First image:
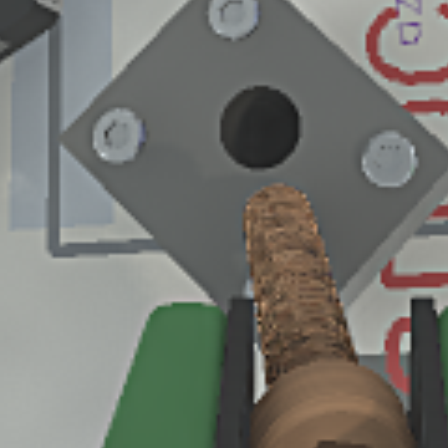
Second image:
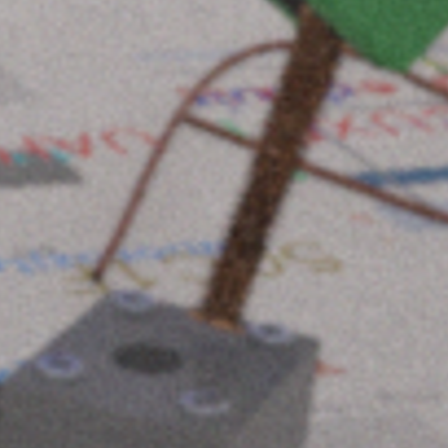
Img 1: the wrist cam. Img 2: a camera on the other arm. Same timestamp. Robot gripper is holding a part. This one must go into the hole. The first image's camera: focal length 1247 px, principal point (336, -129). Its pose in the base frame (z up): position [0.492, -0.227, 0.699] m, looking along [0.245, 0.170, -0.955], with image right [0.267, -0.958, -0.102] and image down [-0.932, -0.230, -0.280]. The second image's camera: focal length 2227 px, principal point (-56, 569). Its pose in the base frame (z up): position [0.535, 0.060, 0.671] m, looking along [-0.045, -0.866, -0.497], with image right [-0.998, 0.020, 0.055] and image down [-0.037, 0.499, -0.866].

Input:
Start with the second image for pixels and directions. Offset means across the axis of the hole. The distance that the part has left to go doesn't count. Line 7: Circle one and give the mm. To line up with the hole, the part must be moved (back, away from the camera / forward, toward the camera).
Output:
Forward, toward the camera, 6.6 mm
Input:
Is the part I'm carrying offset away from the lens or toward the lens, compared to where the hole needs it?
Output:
It's offset away from the lens.
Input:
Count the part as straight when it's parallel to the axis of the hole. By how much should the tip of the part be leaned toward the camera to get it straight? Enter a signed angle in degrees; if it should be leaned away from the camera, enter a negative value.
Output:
-21°
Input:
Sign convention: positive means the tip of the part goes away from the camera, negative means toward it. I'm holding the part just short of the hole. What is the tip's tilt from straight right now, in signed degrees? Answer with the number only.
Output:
-21
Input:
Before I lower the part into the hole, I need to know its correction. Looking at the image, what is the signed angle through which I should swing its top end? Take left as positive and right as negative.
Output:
14°
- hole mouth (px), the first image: (260, 127)
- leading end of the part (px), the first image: (277, 217)
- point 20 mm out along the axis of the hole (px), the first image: (228, 110)
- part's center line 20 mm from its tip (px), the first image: (294, 293)
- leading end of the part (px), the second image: (214, 325)
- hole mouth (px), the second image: (147, 358)
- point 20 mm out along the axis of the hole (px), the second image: (163, 211)
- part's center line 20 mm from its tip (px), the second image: (269, 177)
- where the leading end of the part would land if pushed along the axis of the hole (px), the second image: (212, 344)
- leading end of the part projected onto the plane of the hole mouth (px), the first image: (281, 217)
